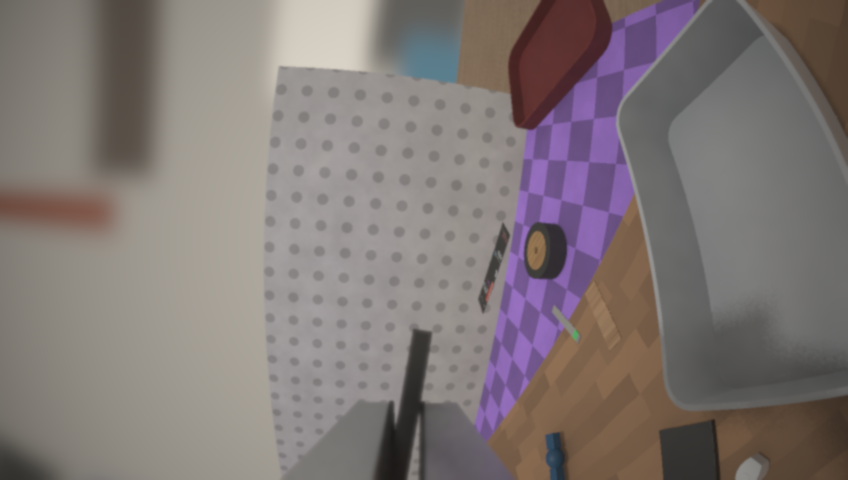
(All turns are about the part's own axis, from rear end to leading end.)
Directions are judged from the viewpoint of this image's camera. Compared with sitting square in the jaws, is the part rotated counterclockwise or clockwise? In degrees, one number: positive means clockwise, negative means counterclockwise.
9
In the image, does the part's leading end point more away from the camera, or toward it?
Away
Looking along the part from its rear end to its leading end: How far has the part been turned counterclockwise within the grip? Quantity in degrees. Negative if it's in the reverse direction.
-9
